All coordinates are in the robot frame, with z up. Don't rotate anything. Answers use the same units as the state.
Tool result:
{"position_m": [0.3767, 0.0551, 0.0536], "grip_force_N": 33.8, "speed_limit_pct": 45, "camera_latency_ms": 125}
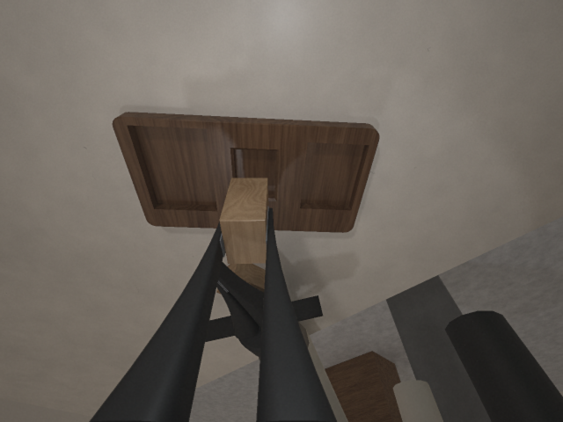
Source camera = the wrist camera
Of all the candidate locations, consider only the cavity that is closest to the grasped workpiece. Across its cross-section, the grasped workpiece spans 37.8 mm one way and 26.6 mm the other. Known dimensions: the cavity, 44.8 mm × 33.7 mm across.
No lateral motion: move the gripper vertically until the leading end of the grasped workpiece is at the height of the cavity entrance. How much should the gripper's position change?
[0.0000, 0.0000, -0.0208]
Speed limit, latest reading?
45%
